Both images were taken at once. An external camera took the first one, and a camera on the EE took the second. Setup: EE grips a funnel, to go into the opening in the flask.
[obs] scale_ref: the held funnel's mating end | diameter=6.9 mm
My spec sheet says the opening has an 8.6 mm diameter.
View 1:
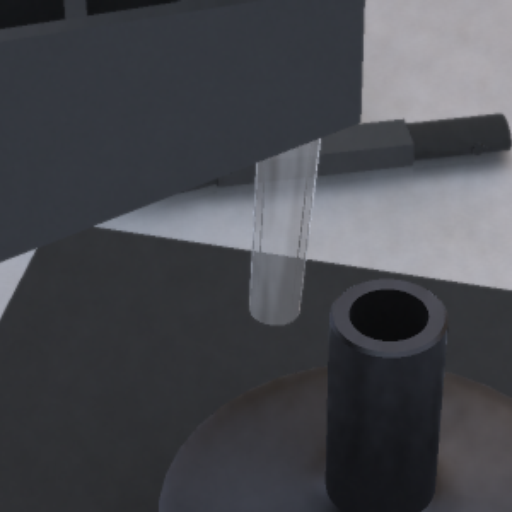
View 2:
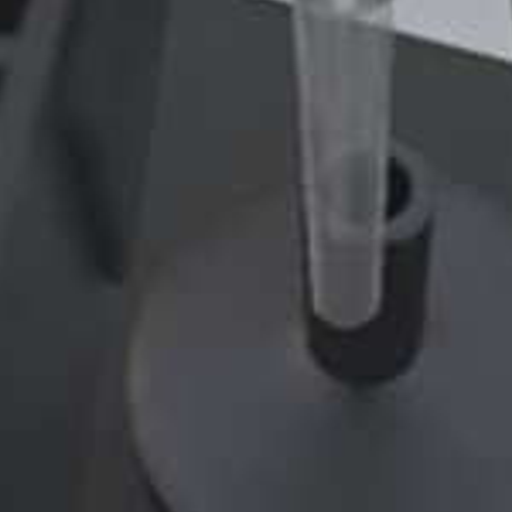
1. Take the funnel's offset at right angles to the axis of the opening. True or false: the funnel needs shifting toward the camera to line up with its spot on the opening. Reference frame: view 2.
False

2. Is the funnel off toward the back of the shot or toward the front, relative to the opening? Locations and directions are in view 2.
Toward the front

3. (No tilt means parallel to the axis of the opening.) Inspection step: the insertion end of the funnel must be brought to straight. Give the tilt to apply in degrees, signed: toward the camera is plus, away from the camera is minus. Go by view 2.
-4°

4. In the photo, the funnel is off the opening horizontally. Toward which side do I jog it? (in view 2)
The right side

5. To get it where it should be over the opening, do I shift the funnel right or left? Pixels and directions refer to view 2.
right

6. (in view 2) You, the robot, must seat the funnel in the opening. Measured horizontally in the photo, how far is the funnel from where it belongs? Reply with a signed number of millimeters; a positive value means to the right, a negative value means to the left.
-1.8 mm
